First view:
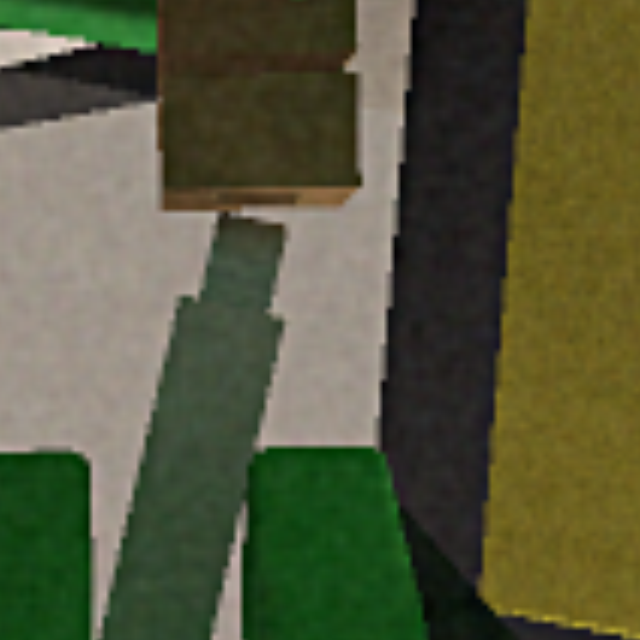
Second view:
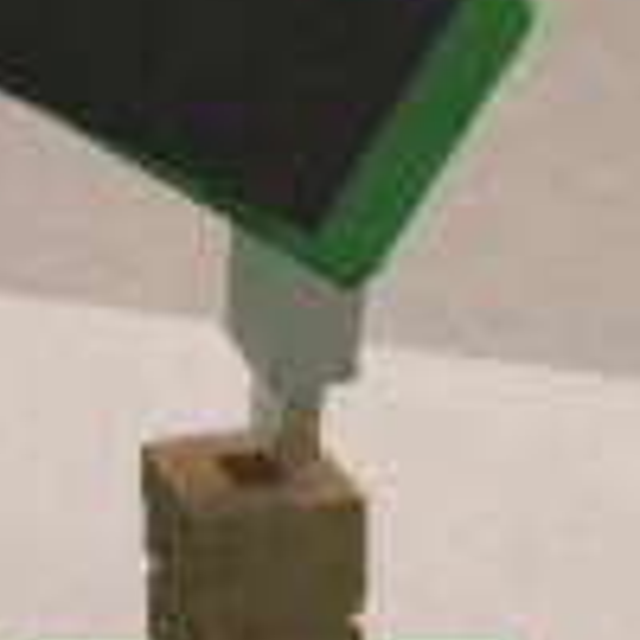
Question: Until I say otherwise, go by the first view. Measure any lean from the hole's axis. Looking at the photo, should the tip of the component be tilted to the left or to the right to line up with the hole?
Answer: To the left.
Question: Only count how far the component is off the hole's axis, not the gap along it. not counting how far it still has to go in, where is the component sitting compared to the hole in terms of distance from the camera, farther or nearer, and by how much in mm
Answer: farther, 1.9 mm
